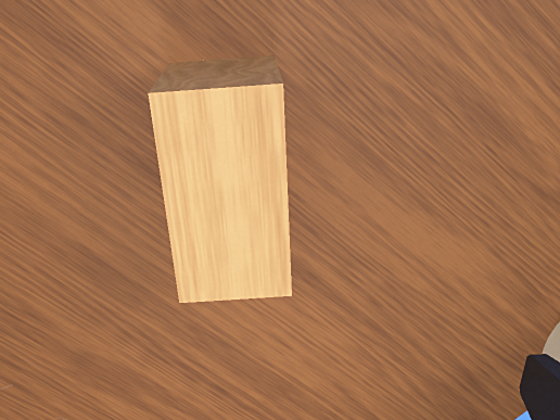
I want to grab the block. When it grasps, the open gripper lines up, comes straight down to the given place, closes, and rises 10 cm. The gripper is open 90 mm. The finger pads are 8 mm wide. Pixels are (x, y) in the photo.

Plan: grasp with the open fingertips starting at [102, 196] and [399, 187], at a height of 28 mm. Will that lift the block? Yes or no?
Yes
